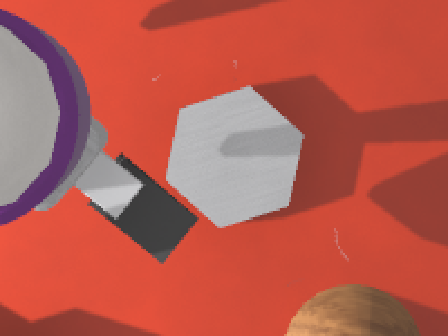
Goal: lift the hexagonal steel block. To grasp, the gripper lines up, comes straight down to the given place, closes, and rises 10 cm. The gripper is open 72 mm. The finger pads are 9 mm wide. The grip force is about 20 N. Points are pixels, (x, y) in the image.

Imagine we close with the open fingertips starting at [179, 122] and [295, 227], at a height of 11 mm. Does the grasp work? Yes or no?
No
